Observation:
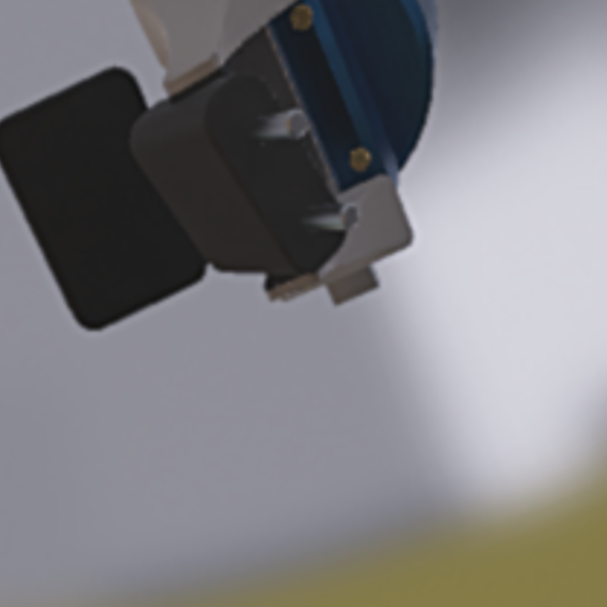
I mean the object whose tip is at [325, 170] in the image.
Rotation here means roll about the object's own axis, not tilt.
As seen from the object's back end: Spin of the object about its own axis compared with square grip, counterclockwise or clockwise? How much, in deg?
clockwise, 8 deg
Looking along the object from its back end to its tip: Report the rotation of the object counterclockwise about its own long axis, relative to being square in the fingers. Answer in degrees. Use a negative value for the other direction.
-8
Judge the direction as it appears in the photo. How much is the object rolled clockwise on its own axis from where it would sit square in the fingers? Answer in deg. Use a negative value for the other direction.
-8
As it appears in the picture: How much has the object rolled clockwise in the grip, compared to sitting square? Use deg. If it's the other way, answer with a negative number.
-8
